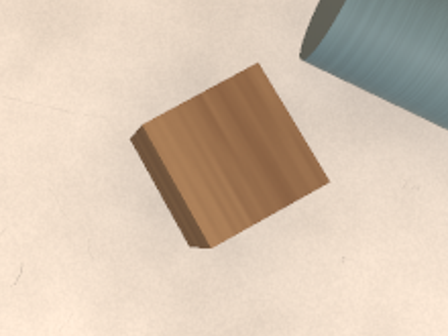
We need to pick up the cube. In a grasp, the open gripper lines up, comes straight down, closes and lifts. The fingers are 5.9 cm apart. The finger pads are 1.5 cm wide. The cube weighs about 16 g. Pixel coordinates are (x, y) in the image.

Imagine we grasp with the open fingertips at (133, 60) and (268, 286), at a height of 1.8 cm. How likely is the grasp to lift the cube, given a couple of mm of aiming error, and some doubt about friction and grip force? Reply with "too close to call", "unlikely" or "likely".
likely
